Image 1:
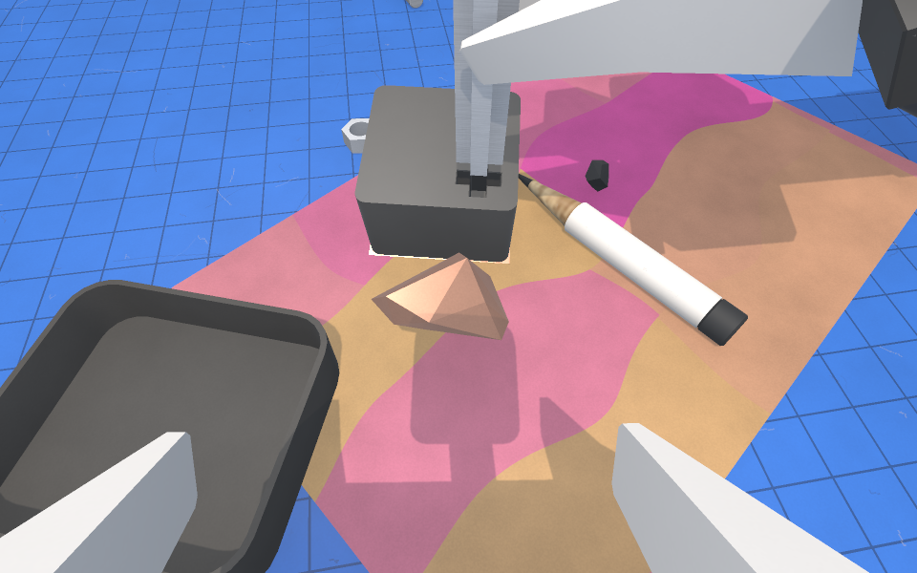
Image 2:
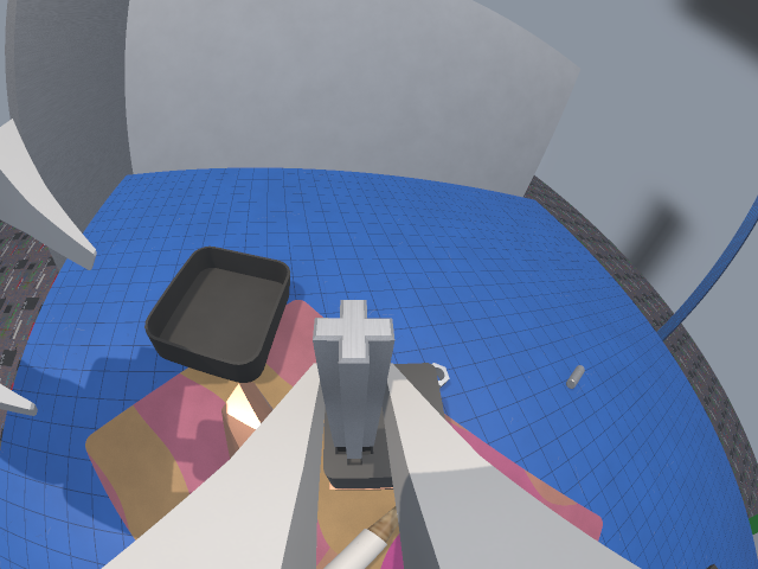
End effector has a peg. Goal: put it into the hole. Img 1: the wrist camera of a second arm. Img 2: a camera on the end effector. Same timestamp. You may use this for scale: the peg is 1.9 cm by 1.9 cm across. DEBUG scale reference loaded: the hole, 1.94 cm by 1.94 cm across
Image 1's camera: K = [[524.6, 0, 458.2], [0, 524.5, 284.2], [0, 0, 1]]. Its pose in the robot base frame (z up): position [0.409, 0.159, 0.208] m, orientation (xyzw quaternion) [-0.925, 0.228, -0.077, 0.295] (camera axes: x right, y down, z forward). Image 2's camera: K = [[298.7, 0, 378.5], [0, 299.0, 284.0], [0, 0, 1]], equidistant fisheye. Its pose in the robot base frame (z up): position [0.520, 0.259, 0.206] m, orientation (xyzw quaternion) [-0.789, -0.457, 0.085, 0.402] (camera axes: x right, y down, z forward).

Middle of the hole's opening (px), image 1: (478, 178)
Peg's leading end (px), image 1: (479, 158)
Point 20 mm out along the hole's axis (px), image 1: (480, 147)
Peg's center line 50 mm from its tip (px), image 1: (484, 58)
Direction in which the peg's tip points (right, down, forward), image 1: [0.01, 0.44, 0.90]
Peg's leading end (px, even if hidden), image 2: (353, 440)
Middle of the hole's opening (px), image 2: (354, 447)
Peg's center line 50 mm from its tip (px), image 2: (353, 400)
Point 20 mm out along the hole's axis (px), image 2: (353, 437)
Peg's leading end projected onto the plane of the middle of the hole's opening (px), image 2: (354, 447)
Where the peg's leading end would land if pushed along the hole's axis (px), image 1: (478, 178)
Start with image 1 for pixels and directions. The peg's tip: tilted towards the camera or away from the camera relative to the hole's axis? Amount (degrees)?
Towards, 0.4 degrees
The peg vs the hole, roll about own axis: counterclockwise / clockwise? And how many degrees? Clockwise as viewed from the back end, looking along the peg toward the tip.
0.0 degrees
